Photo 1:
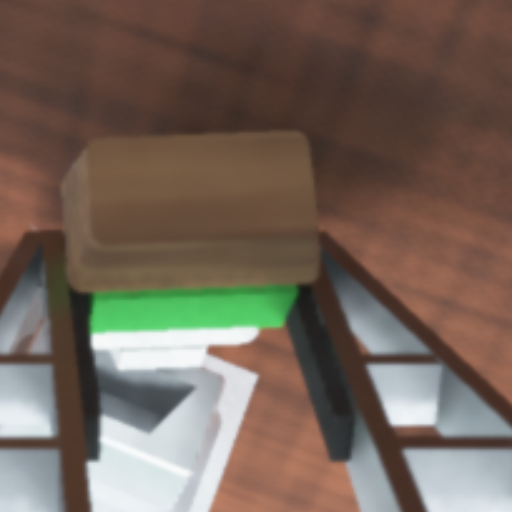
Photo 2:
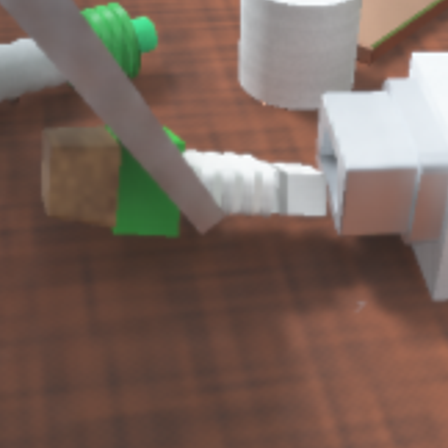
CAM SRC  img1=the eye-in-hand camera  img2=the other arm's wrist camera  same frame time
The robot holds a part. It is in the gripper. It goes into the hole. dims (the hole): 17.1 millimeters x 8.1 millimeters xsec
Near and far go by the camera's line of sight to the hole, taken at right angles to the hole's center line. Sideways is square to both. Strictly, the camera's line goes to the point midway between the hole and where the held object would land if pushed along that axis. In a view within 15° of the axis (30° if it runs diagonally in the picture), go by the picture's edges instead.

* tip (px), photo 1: (156, 342)
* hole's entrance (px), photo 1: (118, 387)
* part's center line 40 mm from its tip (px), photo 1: (195, 209)
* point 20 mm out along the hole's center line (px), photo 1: (151, 308)
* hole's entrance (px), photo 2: (329, 163)
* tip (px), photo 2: (315, 189)
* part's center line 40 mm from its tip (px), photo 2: (79, 173)
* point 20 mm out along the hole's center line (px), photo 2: (210, 168)
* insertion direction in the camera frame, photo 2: [0.98, -0.06, 0.16]
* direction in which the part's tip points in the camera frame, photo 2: [0.95, 0.02, 0.31]
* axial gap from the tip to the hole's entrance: 1.5 mm
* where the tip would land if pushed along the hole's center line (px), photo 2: (324, 188)
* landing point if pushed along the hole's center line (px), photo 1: (154, 348)

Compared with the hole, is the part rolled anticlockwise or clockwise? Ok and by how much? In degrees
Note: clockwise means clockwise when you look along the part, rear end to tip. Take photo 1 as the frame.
anticlockwise, 25 deg

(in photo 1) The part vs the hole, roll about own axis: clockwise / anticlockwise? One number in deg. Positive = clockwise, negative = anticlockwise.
-25

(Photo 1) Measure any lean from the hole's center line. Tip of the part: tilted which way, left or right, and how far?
3° to the right

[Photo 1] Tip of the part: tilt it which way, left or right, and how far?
3° to the left

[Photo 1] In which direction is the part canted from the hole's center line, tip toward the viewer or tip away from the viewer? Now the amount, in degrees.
away, 9 deg

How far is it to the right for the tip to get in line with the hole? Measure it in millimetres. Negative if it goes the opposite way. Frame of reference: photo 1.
-2.0

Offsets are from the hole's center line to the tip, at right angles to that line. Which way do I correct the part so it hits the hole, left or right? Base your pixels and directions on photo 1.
left

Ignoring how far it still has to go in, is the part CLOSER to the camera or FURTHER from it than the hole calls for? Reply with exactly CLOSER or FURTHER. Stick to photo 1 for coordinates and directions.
FURTHER

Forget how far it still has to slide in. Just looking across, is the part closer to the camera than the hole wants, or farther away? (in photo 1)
farther away
